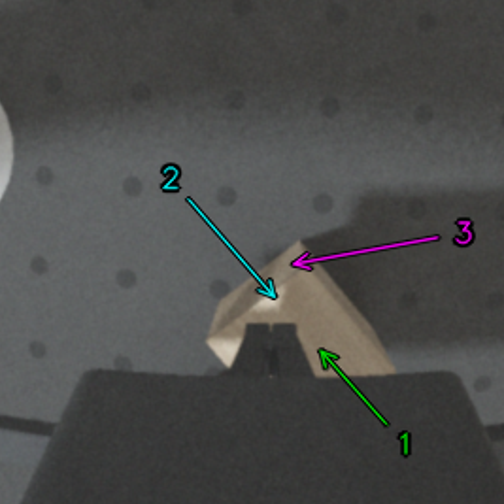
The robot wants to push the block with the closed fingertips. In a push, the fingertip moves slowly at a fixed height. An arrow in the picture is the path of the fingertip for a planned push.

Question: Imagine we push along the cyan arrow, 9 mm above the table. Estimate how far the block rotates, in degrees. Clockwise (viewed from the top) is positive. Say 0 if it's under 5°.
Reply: 0
